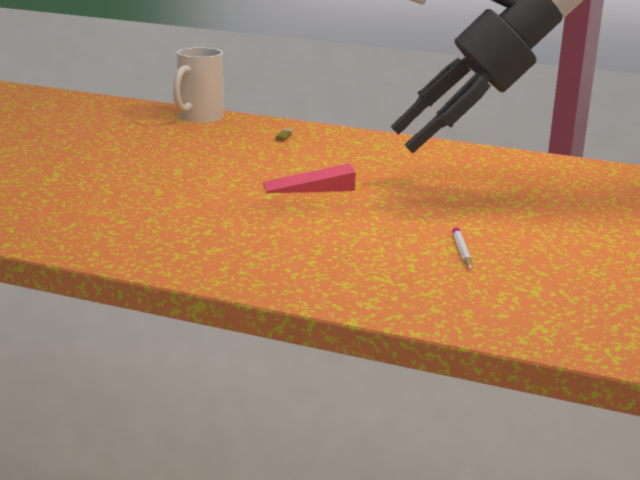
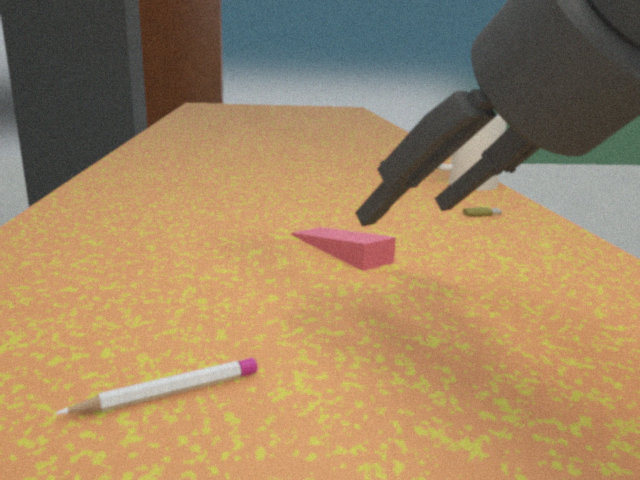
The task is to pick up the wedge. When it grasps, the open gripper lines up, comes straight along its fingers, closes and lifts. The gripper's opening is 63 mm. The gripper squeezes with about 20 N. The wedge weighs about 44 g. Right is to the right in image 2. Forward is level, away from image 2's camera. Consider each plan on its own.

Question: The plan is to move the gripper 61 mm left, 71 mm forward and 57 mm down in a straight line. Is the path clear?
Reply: No.

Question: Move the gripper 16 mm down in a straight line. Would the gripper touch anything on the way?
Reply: No.

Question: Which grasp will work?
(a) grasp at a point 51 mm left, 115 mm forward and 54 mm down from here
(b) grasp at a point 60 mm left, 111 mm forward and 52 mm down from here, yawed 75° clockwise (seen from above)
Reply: (a)

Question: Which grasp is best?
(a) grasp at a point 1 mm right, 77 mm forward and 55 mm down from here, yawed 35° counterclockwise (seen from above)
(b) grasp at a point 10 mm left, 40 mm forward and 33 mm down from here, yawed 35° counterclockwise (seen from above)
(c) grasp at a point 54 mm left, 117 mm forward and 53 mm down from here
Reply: (c)

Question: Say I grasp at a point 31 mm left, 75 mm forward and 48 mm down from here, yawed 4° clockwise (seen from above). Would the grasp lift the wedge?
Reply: Yes.

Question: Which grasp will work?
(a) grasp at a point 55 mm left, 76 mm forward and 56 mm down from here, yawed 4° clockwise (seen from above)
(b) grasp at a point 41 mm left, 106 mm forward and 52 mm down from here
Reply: (b)
